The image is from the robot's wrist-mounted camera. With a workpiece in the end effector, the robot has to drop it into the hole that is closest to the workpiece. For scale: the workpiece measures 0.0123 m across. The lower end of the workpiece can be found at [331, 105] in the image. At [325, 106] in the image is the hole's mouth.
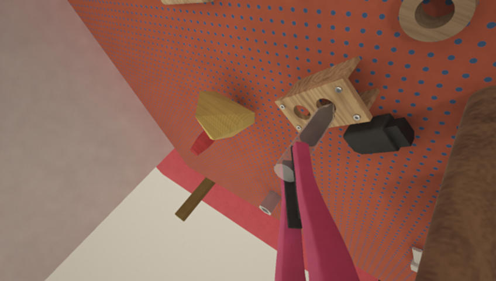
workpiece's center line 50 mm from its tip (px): [296, 156]
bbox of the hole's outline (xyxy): [316, 98, 336, 114]
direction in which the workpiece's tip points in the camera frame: [0.56, -0.61, 0.56]
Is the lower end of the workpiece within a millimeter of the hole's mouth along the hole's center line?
yes
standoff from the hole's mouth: 0 mm
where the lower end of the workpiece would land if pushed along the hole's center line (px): [331, 105]
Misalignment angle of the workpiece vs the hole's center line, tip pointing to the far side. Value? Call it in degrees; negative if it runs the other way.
9.9
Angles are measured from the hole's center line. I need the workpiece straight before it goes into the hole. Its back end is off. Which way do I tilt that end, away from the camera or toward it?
Away from the camera.
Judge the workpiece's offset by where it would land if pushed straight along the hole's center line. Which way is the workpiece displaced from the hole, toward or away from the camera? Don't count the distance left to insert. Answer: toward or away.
toward
